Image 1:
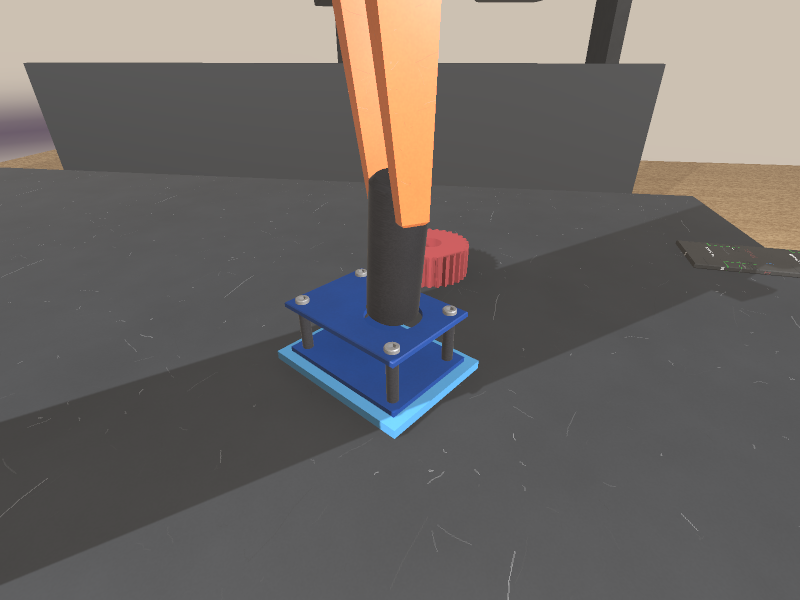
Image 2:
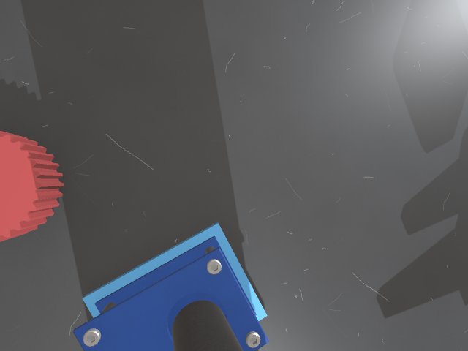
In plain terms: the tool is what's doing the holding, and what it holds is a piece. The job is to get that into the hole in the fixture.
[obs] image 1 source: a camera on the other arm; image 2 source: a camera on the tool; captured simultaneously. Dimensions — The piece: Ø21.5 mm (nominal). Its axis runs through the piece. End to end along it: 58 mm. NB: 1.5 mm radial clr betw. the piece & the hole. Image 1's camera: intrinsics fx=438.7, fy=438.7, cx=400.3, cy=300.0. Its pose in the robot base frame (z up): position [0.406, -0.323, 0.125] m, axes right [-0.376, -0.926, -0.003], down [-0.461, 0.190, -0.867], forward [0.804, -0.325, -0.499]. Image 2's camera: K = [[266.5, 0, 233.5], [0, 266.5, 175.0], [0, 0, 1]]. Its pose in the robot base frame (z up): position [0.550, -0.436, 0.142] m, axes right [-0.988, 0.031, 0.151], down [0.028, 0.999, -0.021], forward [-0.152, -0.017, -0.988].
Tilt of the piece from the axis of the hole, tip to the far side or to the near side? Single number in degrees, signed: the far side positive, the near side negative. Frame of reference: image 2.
1
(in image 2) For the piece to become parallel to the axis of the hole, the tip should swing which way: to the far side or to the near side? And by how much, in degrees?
1° to the near side
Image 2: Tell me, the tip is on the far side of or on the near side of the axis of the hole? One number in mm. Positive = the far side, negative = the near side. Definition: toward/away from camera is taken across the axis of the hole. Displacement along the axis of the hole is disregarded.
0.5
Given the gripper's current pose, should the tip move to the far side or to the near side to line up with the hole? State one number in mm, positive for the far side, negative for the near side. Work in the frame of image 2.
-0.5
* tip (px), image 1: (392, 312)
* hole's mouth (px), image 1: (393, 314)
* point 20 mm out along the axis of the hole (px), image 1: (392, 270)
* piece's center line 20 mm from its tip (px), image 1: (394, 271)
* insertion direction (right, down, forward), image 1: [0.00, 0.87, 0.50]
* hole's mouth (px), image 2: (197, 322)
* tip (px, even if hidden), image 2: (198, 325)
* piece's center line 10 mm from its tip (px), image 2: (202, 338)
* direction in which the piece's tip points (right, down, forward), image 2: [-0.28, 0.04, 0.96]
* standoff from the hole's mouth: 1.3 mm
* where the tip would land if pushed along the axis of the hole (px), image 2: (198, 323)
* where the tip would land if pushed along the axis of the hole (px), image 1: (392, 315)
